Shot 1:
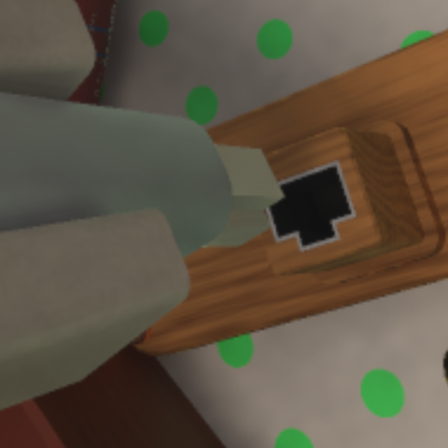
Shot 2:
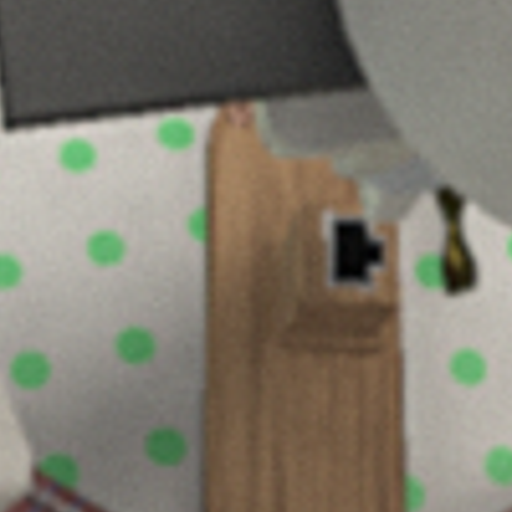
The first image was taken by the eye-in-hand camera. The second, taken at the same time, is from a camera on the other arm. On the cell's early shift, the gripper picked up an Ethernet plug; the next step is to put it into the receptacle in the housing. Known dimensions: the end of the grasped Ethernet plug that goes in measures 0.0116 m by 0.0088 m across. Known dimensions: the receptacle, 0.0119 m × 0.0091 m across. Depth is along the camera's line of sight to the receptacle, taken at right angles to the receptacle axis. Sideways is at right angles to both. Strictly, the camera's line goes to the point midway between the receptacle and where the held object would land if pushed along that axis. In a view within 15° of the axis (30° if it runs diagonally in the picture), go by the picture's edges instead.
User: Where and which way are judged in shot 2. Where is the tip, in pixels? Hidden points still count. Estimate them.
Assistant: x=377, y=189
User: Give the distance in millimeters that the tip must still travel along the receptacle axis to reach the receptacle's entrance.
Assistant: 20.7 mm
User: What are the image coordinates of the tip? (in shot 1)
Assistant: x=237, y=195
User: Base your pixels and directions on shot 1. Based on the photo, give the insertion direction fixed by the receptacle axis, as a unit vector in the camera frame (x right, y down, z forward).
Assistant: [0.63, 0.16, 0.76]
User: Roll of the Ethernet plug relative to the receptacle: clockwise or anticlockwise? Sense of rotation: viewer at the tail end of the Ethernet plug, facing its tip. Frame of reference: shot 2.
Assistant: Anticlockwise
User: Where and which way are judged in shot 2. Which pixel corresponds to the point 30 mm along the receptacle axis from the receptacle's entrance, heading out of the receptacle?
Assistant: x=394, y=169
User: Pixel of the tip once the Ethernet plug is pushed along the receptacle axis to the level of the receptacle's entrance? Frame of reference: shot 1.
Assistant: x=314, y=197
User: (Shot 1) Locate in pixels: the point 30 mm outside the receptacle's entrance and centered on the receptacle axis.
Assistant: x=188, y=200
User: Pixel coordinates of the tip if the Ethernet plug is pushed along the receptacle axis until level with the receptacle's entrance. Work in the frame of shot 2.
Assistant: x=348, y=243
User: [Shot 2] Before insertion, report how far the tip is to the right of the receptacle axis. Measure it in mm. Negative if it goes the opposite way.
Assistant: -0.9
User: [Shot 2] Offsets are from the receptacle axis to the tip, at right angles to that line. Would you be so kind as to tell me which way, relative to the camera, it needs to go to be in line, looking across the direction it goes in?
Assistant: Toward the camera
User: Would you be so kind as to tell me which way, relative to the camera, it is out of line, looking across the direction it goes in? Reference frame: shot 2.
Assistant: Away from the camera
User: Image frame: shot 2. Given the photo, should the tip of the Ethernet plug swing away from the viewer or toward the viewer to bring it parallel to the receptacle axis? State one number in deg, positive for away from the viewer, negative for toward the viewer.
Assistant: 0
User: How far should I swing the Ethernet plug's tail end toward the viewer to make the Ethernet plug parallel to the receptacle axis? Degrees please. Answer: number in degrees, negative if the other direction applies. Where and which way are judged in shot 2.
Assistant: 0
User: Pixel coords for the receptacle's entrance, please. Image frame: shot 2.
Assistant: x=350, y=251
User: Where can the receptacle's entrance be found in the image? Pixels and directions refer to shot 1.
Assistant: x=306, y=202
